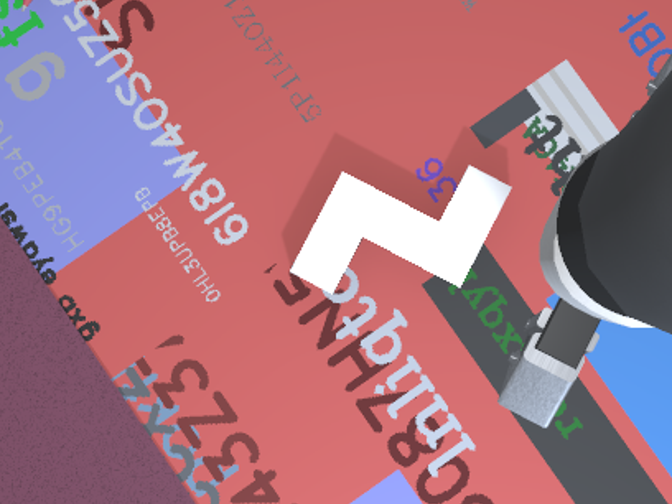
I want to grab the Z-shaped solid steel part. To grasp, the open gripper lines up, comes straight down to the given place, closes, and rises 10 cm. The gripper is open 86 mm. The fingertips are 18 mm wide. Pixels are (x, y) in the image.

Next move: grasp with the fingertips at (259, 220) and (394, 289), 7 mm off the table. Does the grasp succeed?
Yes
